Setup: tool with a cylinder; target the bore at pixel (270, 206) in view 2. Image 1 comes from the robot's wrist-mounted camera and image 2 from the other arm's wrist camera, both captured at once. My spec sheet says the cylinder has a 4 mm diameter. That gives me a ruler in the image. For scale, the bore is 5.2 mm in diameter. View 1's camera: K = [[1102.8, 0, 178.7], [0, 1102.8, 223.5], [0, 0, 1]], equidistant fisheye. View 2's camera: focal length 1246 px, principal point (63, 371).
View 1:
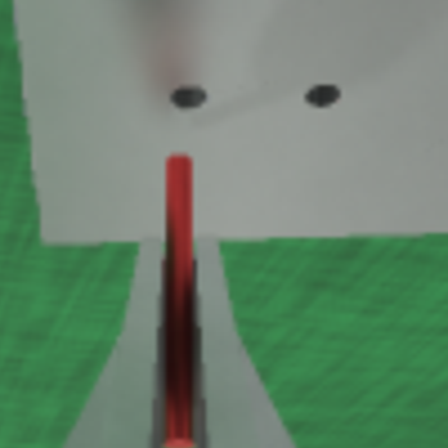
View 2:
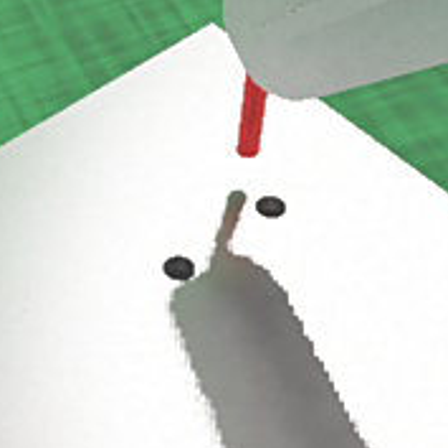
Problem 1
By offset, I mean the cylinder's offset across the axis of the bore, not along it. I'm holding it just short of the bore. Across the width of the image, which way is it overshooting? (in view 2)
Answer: To the left.

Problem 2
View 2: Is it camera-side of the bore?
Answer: No.

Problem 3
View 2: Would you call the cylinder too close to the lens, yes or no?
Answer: No
